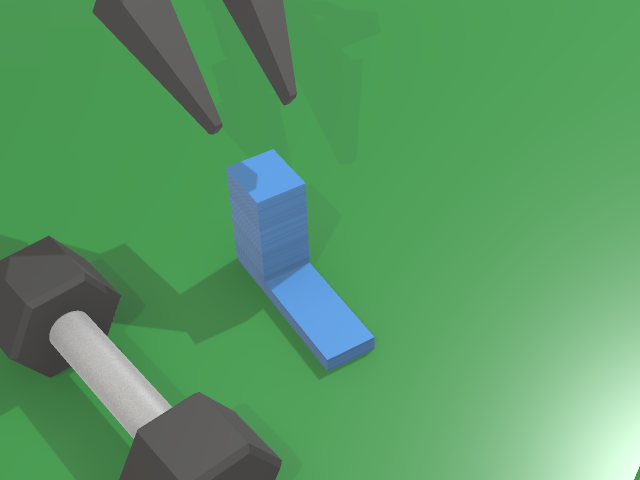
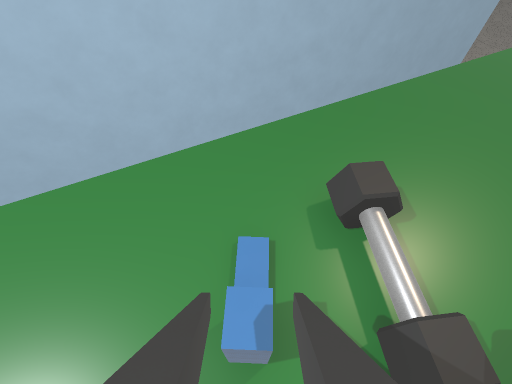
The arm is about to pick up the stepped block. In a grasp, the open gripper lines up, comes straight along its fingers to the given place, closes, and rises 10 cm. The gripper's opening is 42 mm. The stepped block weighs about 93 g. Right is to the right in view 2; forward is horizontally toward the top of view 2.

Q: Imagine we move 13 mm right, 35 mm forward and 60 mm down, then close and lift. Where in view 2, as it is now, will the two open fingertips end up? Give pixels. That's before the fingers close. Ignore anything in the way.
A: [241, 277] and [296, 277]

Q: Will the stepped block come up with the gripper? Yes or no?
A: No

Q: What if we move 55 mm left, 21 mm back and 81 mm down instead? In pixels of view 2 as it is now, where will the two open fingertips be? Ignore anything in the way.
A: [142, 367] and [203, 367]

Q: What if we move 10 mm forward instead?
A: [212, 283] and [291, 284]
